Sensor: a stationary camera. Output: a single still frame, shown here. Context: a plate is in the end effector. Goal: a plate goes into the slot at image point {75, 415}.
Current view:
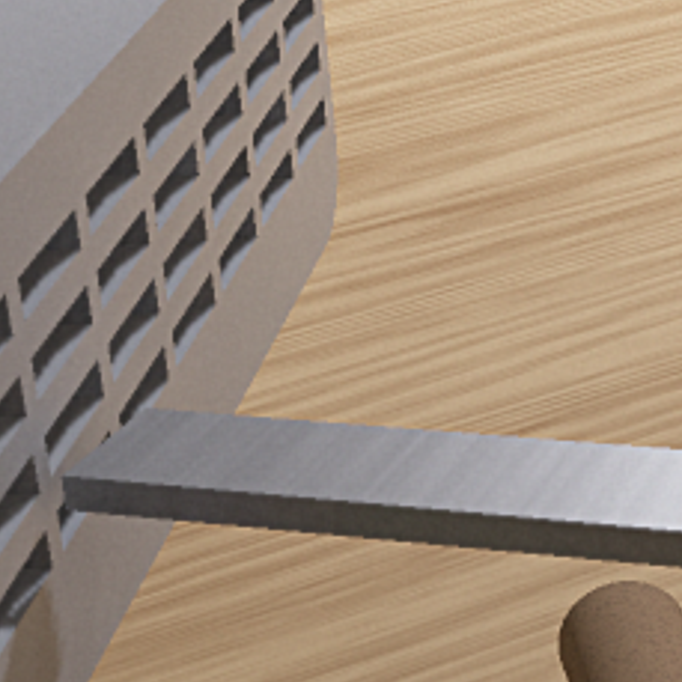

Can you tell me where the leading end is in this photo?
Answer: [105, 457]
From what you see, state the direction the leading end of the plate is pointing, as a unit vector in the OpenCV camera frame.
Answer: [-0.94, -0.10, 0.32]
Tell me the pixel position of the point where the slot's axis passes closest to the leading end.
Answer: [102, 415]
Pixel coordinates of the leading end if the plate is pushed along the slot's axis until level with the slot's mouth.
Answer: [78, 457]
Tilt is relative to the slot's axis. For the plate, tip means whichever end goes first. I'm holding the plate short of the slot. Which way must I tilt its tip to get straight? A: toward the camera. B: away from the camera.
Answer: A
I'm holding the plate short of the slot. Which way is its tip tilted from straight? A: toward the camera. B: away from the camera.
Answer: B
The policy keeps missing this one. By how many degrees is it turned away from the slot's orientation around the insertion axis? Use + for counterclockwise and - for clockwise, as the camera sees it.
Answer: -3°
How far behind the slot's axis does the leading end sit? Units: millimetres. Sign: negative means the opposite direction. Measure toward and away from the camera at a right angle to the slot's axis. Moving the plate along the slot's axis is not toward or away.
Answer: 0.6
